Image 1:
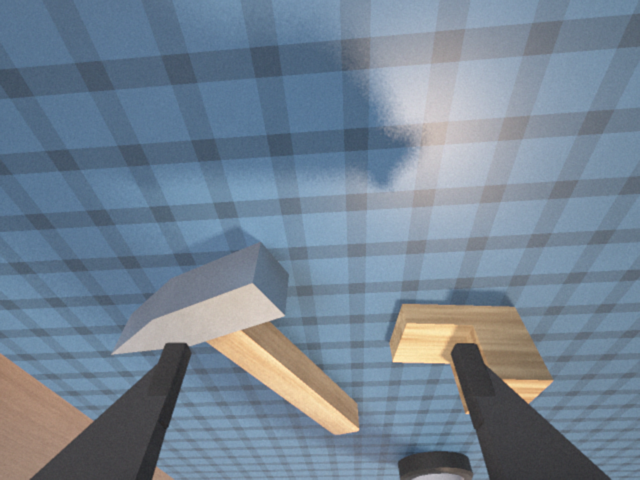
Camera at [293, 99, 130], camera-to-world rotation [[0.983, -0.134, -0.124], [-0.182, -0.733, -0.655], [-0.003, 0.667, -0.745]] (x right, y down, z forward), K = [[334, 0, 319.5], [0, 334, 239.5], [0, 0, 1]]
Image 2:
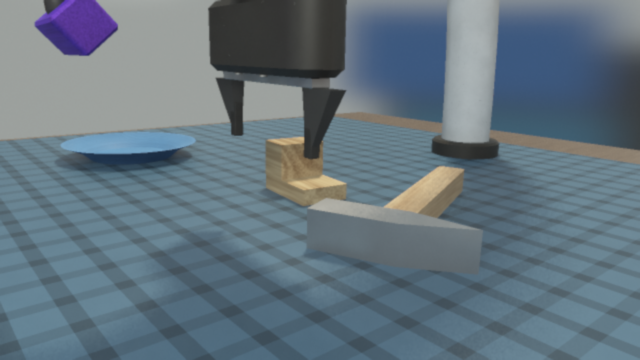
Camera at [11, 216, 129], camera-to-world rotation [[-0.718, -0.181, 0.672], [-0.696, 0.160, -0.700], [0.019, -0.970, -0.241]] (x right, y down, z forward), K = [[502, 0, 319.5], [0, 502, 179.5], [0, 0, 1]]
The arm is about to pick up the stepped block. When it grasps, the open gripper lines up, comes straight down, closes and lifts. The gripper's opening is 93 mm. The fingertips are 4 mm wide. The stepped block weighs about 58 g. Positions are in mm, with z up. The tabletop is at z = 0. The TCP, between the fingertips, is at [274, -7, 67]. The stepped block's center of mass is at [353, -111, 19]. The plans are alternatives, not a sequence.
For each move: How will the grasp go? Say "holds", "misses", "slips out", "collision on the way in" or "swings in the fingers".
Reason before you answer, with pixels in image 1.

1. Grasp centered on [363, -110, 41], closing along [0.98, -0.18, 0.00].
Open fingertips: [423, 383] and [582, 384]
Their height above the table: 41 mm
Way in: clear.
The fingers overlap it by 7 mm from their tips.
Width at the pads: 31 mm
Once gripped, the pads press on it head-on.
Weight: about 58 g
Center of mass: [472, 352], 13 mm horizontally from the middle of where it's gripped
The pads can hold that.
Answer: holds

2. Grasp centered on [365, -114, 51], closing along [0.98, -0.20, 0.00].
Open fingertips: [431, 403] and [594, 405]
Their height above the table: 51 mm
Way in: clear.
Between the pads: nothing. They close 3 mm short of it.
Answer: misses

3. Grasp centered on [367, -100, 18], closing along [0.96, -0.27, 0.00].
Open fingertips: [423, 335] and [570, 343]
Their height above the table: 18 mm
Way in: clear.
The fingers overlap it by 30 mm from their tips.
Width at the pads: 31 mm
Once gripped, the pads press on it head-on.
Weight: about 58 g
Center of mass: [472, 352], 17 mm horizontally from the middle of where it's gripped
The pads can hold that.
Answer: holds

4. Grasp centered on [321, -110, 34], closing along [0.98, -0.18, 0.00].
Open fingertips: [350, 378] and [502, 378]
Their height above the table: 34 mm
Way in: a finger hits the stepped block at [511, 403].
Answer: collision on the way in

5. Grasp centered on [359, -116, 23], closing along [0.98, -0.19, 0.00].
Open fingertips: [410, 360] and [555, 361]
Their height above the table: 23 mm
Way in: clear.
The fingers overlap it by 25 mm from their tips.
Width at the pads: 31 mm
Once gripped, the pads press on it head-on.
Weight: about 58 g
Center of mass: [472, 352], 10 mm horizontally from the middle of where it's gripped
The pads can hold that.
Answer: holds
